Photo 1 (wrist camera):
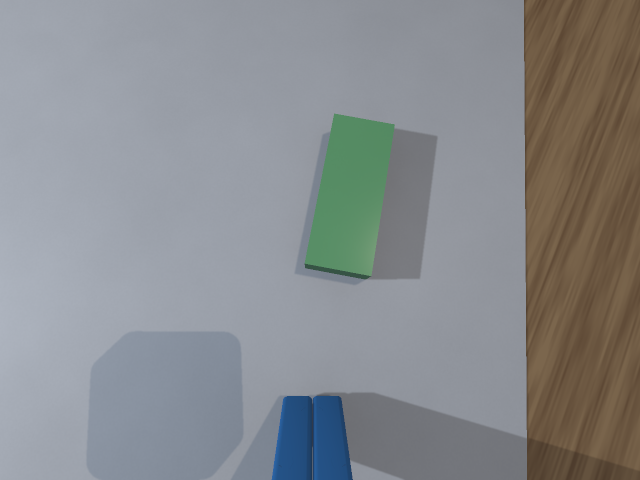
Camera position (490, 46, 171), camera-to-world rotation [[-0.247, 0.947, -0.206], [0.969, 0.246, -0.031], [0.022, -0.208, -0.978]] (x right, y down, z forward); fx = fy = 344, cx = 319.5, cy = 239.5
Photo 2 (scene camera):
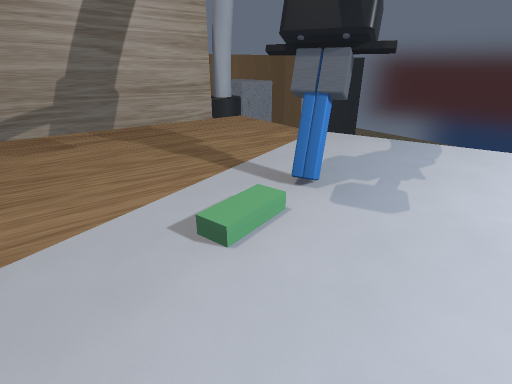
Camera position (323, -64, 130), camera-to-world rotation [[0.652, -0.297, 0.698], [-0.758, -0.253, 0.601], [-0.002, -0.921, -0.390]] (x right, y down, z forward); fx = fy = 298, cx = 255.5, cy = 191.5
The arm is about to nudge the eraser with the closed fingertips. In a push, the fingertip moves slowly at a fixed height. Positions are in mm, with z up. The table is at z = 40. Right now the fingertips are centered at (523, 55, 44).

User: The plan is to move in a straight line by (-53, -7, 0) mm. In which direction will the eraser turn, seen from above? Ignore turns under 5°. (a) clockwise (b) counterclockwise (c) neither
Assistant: c

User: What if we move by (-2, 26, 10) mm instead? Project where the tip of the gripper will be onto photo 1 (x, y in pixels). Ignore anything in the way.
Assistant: (395, 442)
